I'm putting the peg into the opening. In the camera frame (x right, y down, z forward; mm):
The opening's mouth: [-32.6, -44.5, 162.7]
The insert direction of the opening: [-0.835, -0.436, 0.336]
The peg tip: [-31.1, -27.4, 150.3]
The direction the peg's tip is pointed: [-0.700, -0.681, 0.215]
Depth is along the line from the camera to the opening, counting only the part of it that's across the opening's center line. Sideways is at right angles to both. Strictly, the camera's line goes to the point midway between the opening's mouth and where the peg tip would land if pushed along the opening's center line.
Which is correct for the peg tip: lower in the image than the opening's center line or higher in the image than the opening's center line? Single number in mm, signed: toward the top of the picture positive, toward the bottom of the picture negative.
-13.2
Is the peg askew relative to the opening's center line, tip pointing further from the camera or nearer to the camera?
nearer
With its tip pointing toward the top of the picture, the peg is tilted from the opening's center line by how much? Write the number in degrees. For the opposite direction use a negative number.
17
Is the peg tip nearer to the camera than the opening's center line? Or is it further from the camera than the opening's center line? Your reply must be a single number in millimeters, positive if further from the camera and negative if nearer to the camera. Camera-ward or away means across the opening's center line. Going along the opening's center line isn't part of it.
-10.4
